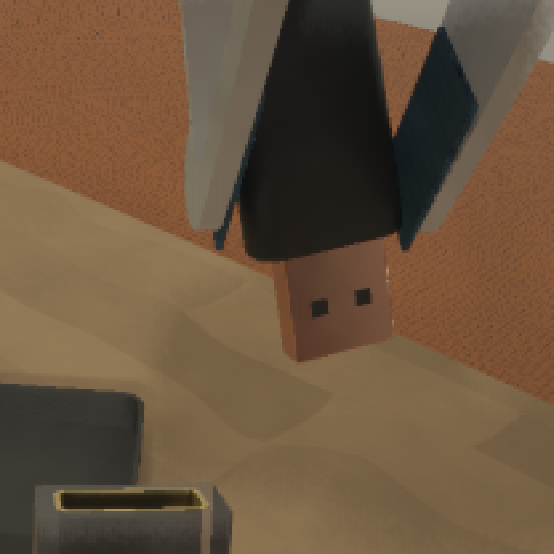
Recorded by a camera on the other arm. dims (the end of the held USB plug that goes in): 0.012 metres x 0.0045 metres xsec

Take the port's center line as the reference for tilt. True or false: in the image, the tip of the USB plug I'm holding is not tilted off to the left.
True
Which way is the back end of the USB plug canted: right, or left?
It's canted left.
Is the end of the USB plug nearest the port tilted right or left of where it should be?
right
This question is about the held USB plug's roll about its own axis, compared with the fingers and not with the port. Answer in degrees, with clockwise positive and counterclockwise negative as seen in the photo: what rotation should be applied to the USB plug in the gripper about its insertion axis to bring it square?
+5°
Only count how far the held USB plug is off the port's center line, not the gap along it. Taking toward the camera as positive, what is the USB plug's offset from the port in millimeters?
-24.7 mm
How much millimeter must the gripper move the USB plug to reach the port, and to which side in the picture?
20.3 mm to the left
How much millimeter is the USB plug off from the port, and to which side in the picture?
20.3 mm to the right
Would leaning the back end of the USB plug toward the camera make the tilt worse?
Yes
